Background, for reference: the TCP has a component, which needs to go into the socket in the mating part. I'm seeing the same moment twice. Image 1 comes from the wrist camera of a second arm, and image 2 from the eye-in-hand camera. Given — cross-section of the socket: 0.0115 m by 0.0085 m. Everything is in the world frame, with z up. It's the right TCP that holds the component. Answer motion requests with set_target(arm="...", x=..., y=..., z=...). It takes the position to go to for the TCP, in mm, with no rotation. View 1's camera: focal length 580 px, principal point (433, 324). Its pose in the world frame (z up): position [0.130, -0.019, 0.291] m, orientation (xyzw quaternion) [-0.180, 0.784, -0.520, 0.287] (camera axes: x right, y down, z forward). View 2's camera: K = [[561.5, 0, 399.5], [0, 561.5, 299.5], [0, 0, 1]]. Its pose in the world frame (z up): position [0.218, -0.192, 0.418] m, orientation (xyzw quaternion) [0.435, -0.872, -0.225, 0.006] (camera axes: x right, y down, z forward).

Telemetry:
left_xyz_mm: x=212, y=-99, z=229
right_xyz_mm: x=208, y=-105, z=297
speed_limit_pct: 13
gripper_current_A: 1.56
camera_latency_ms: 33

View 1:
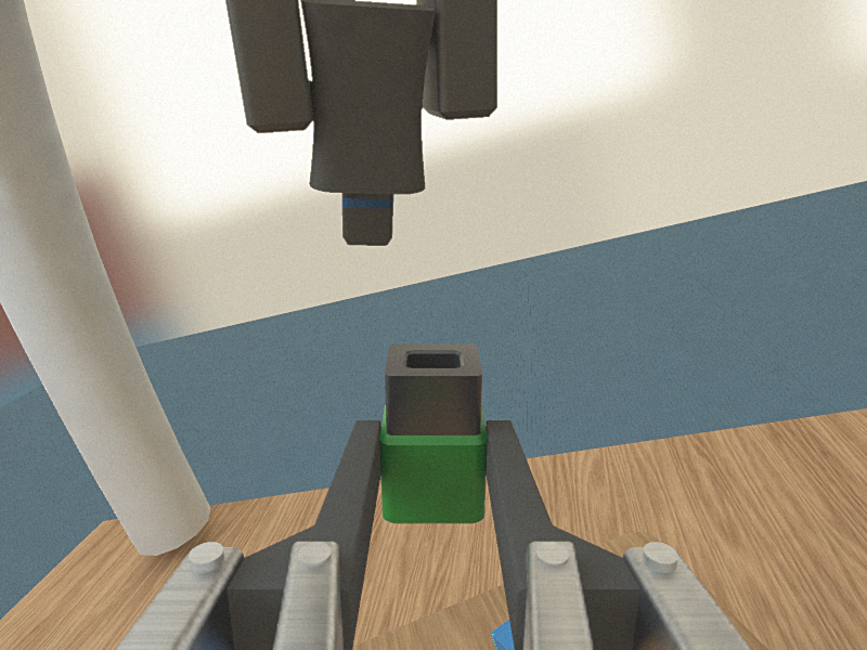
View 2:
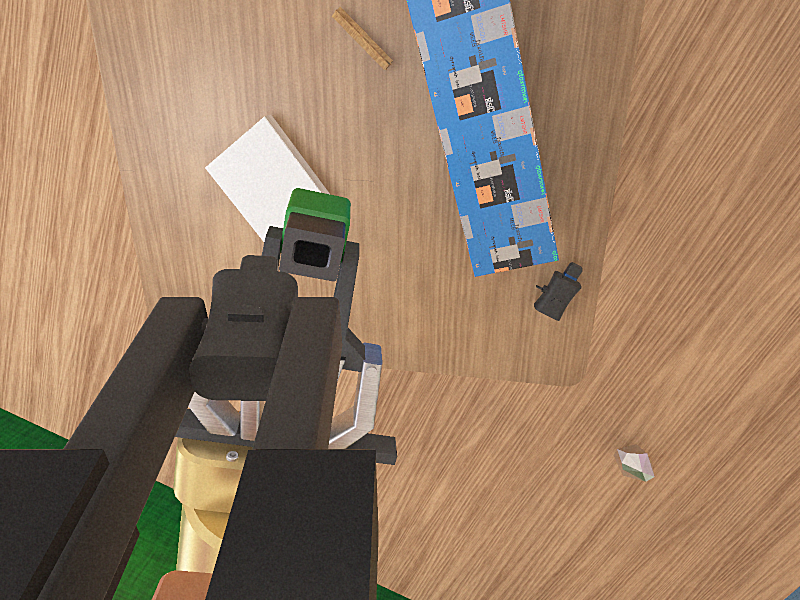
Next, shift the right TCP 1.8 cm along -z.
set_target(arm="right", x=208, y=-105, z=279)
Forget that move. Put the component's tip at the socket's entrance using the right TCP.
set_target(arm="right", x=200, y=-105, z=270)
